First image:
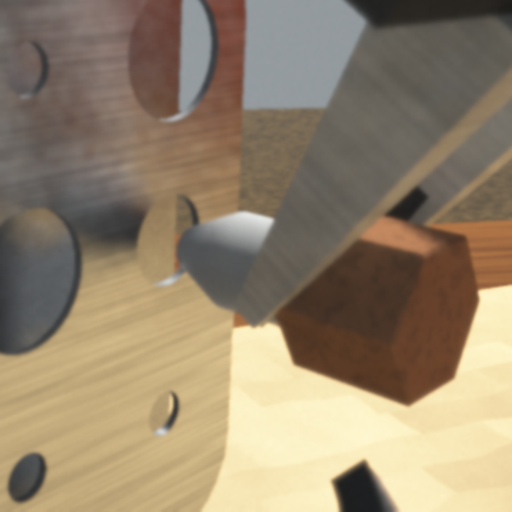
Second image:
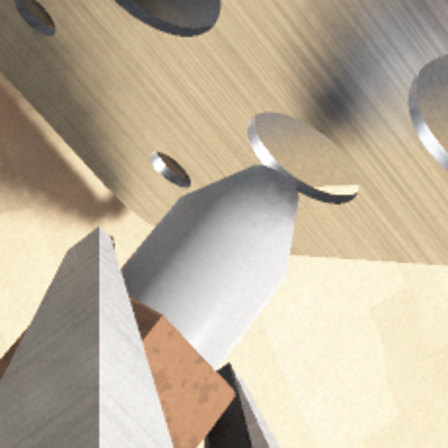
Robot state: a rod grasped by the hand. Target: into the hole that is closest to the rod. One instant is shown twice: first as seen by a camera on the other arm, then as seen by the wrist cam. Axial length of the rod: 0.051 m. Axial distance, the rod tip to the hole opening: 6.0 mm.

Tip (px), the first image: [190, 247]
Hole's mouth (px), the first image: [169, 239]
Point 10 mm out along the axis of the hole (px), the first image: [209, 251]
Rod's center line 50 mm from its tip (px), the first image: [437, 319]
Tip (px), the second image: [274, 184]
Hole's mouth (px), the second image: [301, 159]
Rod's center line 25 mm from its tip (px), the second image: [166, 320]
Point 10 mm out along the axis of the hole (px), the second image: [261, 210]
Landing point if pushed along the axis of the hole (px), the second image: [297, 154]
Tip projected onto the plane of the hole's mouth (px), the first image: [166, 240]
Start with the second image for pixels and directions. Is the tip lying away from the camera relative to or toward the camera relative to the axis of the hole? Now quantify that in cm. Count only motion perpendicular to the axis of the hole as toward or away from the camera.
Toward, 0.1 cm
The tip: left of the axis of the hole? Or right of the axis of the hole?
Left
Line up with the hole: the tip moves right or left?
Right
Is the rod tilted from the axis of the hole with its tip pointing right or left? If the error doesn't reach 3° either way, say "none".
none
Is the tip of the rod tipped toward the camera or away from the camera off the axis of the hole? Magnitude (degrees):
0°
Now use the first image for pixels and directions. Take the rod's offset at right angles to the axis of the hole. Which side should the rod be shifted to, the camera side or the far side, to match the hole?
The far side, 1 mm.
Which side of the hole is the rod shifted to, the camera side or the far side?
The camera side, 1 mm.
